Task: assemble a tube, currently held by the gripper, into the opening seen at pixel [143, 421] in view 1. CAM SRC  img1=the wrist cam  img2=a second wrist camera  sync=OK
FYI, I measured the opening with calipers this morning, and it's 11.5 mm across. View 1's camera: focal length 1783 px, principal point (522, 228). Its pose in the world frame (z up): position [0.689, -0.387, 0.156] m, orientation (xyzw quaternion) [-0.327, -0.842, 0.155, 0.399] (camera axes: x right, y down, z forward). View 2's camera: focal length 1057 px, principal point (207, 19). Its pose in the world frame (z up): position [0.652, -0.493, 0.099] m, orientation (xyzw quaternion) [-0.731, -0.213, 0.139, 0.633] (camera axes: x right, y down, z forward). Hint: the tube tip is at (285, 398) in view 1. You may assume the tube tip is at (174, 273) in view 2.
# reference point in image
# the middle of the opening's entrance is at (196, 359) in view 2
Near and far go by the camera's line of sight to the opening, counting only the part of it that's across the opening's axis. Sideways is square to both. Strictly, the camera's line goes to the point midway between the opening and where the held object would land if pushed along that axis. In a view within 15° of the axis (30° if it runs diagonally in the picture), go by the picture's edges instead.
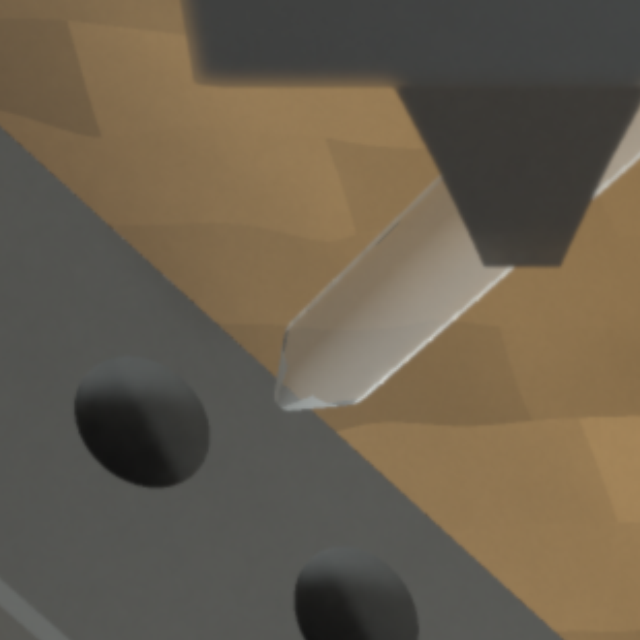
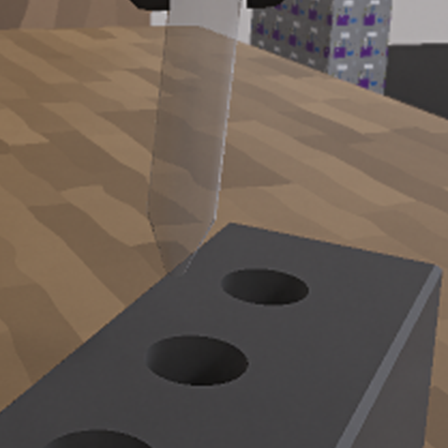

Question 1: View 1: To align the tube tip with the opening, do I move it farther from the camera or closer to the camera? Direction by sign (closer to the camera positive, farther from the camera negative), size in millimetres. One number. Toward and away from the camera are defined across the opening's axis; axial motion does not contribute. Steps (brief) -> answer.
View 1: tip at (285, 398), opening at (143, 421)
View 2: tip at (174, 273), opening at (196, 359)
Let g be the gap along the axis, d the offset away from view 1's camera, and s the offset downward in view 1
s ≈ 6.6 mm
In view 1 it looks 8.7 mm out along the axis: 0.61 g + 0.79 d - 0.03 s = 8.7
In view 2 it looks 9.4 mm out along the axis: 0.89 g + 0.19 d + 0.41 s = 9.4
Solving: g = 6.1 mm, d = 6.5 mm
Final answer: 6.5

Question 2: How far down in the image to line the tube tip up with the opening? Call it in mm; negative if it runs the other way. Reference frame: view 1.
-6.6

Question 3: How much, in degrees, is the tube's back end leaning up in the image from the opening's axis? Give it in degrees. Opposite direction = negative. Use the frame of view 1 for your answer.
0

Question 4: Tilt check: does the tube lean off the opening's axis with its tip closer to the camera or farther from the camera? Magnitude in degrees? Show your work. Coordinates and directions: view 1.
If it were straight, the tube would be seen about 41° from end-on
It's seen about 39° from end-on
Its back end leans 41 - 39 = 2° closer to the camera, so its tip points farther from the camera
Final answer: 2° farther

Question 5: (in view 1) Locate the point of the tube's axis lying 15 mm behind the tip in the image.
(381, 310)

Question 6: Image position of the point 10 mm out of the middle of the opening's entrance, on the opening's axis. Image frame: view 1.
(201, 360)

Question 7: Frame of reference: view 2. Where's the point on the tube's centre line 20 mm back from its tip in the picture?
(192, 109)

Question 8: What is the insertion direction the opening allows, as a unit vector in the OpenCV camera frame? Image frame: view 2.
[-0.07, 0.99, 0.16]

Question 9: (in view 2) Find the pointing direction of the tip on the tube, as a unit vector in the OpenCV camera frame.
[-0.11, 0.98, 0.17]

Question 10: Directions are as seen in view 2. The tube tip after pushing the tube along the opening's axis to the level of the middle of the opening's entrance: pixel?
(171, 322)

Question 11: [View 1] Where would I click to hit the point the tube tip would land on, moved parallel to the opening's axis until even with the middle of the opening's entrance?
(249, 433)

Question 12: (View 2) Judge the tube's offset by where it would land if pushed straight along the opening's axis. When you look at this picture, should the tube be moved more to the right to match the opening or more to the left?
right

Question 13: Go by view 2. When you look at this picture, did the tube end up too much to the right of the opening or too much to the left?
left
